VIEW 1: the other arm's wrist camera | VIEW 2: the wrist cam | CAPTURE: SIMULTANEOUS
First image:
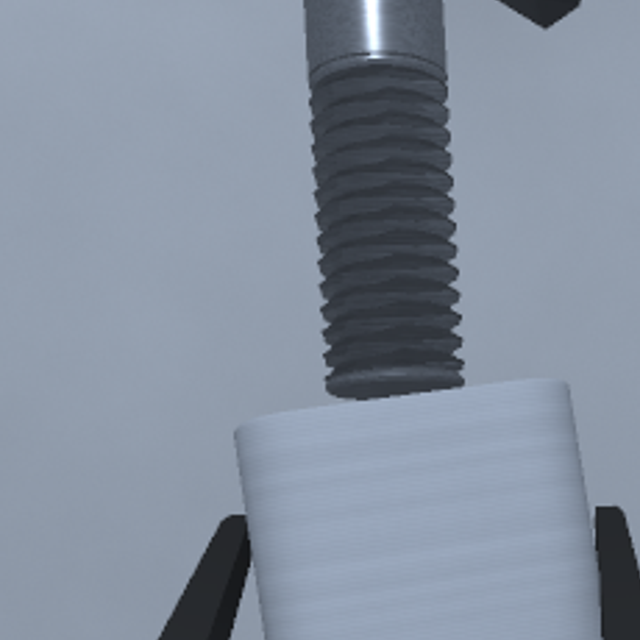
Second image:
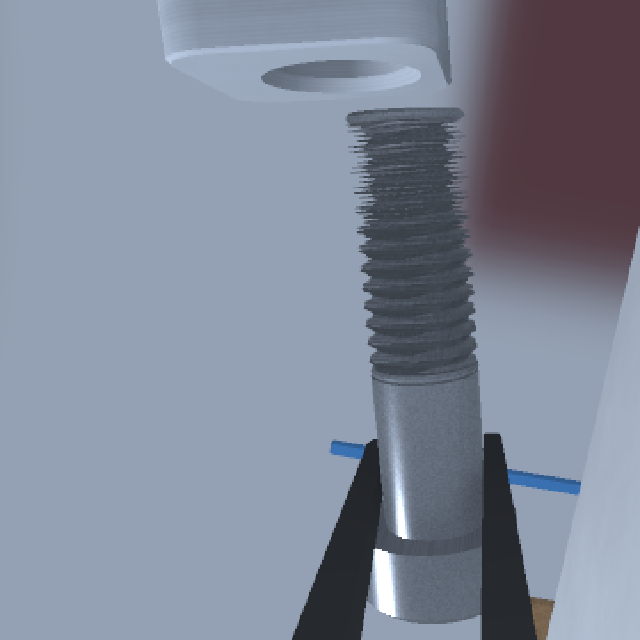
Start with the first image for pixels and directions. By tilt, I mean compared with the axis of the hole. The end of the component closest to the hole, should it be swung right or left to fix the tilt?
It should be swung right.
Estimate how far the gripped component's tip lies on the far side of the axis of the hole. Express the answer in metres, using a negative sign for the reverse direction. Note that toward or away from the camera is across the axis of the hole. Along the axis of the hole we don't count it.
0.0096
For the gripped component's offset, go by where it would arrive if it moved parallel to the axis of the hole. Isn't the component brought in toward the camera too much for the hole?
No
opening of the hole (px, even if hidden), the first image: (408, 420)
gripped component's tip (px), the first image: (395, 390)
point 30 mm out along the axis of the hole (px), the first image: (373, 195)
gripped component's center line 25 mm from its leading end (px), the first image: (385, 212)
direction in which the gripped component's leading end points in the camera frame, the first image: [0.06, 1.00, -0.04]
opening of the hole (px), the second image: (343, 78)
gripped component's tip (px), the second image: (404, 111)
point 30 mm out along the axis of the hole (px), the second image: (360, 266)
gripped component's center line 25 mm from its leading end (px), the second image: (416, 266)
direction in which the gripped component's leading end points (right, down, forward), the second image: [-0.05, -0.94, -0.32]
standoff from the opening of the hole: 0.0056 m
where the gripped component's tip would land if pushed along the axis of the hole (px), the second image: (401, 74)
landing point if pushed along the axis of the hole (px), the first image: (402, 430)
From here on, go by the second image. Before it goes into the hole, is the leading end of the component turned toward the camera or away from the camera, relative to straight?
toward
